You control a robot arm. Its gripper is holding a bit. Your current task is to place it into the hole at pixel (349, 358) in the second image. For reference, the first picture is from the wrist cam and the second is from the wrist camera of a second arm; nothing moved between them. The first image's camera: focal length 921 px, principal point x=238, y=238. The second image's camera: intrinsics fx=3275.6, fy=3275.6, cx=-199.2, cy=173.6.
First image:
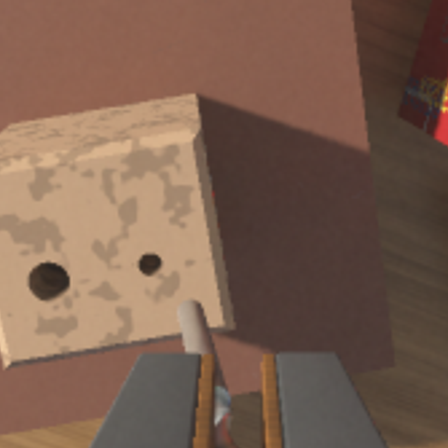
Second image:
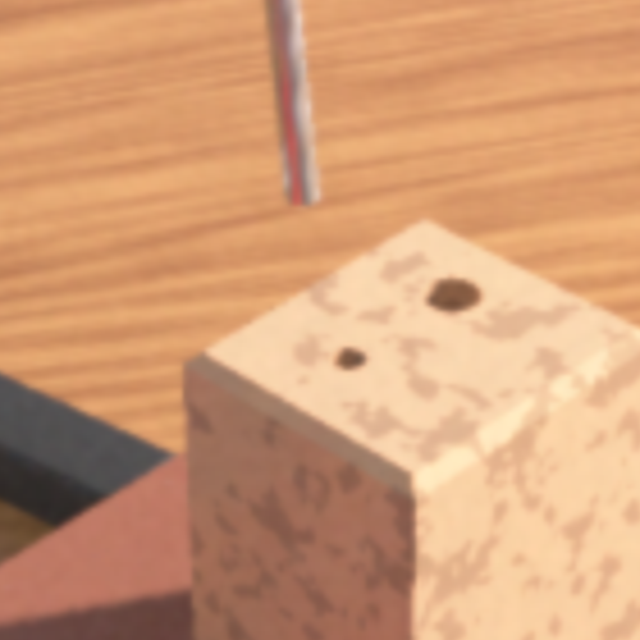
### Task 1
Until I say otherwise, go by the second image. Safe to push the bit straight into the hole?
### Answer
Not yet. Swing the bit's tail end 4° to the right and 2° further from the camera, pivoting on its leading end. Shift the bit 4.0 mm to the right and 3.5 mm further from the camera. Then push it straight in.
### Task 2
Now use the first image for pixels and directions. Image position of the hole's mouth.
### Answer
x=150, y=264
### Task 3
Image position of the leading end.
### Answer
x=190, y=310
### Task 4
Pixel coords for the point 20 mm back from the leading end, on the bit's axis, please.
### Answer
x=208, y=382
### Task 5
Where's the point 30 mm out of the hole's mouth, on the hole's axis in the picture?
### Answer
x=141, y=345
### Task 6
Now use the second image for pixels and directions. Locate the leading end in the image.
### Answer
x=302, y=199
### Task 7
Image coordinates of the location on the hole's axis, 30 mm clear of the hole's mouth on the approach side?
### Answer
x=346, y=87
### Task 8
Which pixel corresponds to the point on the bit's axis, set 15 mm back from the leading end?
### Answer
x=287, y=61
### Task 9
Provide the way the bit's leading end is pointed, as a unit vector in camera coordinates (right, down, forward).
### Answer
[0.17, 0.81, 0.56]
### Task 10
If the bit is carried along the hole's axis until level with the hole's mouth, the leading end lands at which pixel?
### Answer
x=306, y=381
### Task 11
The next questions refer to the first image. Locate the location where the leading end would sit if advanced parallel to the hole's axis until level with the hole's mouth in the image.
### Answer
x=188, y=261
